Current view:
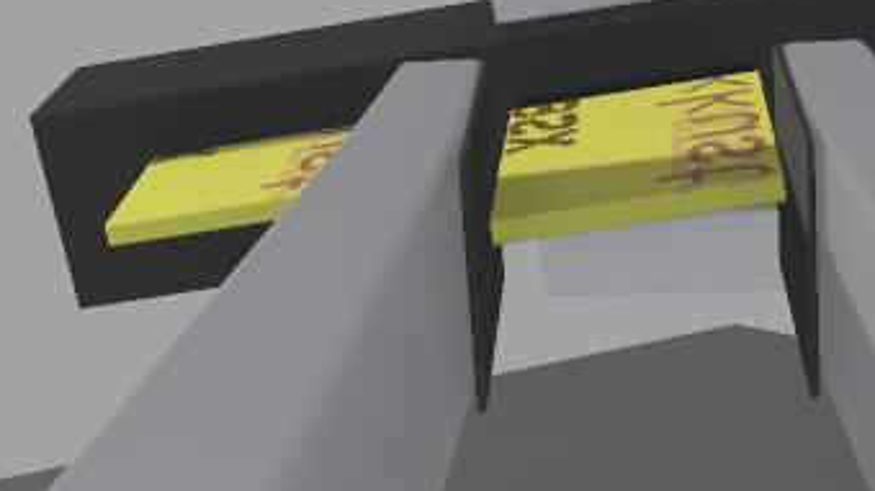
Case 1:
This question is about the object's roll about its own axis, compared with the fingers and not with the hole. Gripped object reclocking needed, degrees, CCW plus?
-7°
